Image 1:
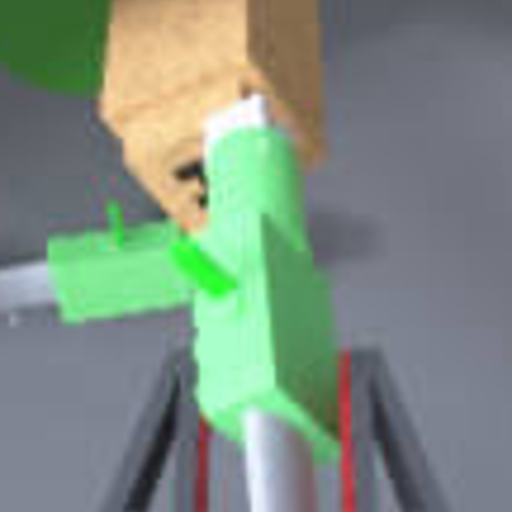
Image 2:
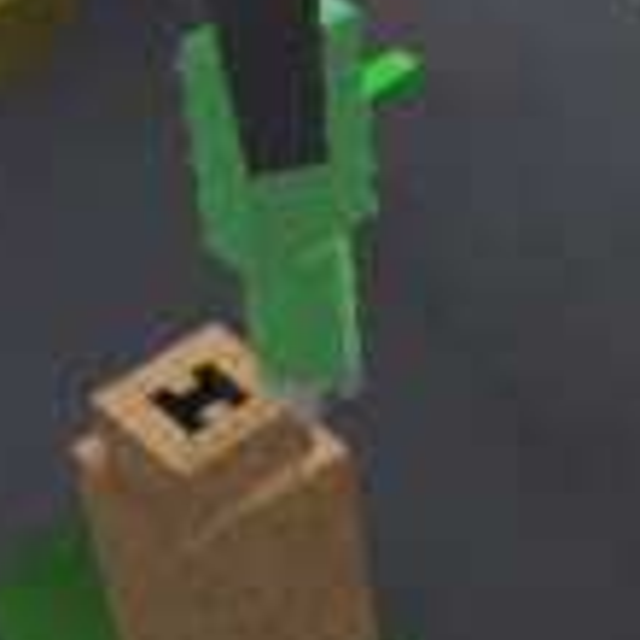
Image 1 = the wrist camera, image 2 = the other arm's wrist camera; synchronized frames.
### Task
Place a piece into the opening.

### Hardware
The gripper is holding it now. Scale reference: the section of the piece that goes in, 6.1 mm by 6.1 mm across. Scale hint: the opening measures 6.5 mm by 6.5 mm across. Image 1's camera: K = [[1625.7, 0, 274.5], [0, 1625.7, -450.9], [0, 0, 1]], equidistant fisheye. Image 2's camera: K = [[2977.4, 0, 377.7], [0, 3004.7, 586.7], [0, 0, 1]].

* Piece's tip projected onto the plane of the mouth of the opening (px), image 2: [313, 404]
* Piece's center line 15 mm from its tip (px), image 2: [294, 255]
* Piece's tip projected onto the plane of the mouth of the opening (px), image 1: [248, 113]
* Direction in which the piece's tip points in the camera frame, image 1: [-0.07, -0.37, 0.93]
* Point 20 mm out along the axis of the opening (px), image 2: [162, 210]
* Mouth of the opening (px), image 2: [199, 397]
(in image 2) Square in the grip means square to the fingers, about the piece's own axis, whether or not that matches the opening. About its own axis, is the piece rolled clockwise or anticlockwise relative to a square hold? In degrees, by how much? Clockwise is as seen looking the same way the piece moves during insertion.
31° anticlockwise
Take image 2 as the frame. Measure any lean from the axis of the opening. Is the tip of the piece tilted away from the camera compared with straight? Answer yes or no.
yes
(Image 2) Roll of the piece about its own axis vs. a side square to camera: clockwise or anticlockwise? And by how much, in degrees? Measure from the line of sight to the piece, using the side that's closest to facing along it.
Can't tell exactly from this view: somewhere between 21° anticlockwise and 49° anticlockwise. I'd look again from closer, or from another side.
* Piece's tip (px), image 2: [310, 390]
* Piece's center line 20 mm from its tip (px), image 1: [262, 276]
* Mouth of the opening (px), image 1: [214, 180]
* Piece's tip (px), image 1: [249, 125]
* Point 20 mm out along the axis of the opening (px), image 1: [212, 332]
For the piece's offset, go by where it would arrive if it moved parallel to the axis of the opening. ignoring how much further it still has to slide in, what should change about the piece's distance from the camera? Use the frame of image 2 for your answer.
make it farther
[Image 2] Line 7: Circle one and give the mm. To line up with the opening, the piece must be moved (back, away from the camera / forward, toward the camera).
Back, away from the camera, 3 mm
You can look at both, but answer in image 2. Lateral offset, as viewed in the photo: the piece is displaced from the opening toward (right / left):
Right
